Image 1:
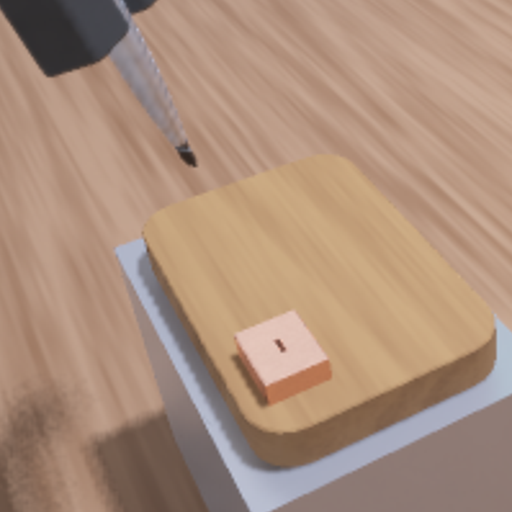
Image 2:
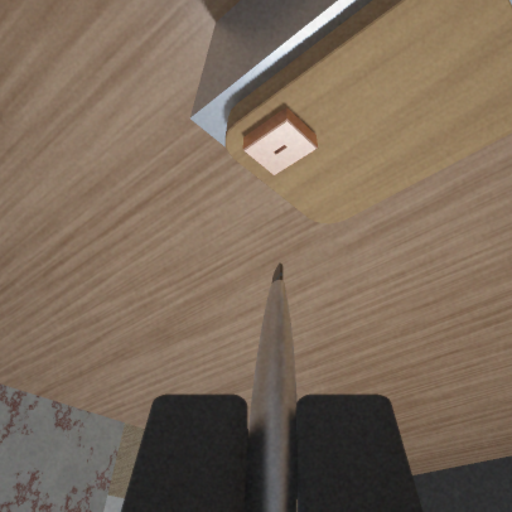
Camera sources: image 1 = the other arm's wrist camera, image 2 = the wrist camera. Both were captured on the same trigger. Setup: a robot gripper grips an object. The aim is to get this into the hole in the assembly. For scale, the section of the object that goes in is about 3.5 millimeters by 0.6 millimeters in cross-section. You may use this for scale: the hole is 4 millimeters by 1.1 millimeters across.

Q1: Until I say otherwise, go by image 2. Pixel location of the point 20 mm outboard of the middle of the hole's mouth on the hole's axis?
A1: (281, 204)
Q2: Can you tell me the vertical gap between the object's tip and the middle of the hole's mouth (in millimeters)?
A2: 42.6 mm
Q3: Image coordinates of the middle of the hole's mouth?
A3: (280, 149)
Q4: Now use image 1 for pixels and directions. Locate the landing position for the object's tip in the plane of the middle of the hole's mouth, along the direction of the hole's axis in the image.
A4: (235, 344)
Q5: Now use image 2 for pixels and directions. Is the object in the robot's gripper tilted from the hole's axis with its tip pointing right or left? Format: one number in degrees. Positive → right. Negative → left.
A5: 2
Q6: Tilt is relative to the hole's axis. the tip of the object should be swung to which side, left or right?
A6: left
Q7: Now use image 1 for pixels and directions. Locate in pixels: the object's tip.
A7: (192, 165)
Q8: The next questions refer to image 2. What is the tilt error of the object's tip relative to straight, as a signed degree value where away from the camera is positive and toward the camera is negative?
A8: +15°
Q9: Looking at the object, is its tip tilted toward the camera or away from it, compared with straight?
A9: away
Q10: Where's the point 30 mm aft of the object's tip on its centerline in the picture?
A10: (271, 452)
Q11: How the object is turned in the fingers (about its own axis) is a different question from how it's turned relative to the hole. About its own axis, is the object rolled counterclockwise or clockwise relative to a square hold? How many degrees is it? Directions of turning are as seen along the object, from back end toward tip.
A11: Can't tell exactly from this view: probably between 50° clockwise and 19° clockwise. I'd look again from closer, or from another side.
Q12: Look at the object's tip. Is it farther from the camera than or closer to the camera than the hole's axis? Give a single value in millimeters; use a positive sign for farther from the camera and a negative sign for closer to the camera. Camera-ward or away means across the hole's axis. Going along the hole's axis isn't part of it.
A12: -8.8
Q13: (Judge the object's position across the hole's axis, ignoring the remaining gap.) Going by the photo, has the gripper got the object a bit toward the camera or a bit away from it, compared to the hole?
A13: A bit toward the camera, 8.8 mm.
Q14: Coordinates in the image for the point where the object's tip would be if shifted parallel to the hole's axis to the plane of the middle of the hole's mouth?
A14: (275, 124)
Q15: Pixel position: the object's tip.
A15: (277, 267)
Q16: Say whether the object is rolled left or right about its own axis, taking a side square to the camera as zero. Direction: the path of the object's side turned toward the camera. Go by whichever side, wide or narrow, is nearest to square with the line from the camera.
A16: Right
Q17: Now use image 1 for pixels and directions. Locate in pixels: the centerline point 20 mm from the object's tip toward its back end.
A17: (136, 65)
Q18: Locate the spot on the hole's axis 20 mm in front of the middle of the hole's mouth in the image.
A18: (264, 266)
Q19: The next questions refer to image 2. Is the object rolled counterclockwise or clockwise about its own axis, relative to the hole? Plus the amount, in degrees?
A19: Hard to tell from this view: probably between 19° counterclockwise and 49° counterclockwise. I'd look again from closer, or from another side.
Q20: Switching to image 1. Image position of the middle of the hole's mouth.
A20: (280, 344)
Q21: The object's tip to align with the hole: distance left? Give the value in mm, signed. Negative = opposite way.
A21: -8.3
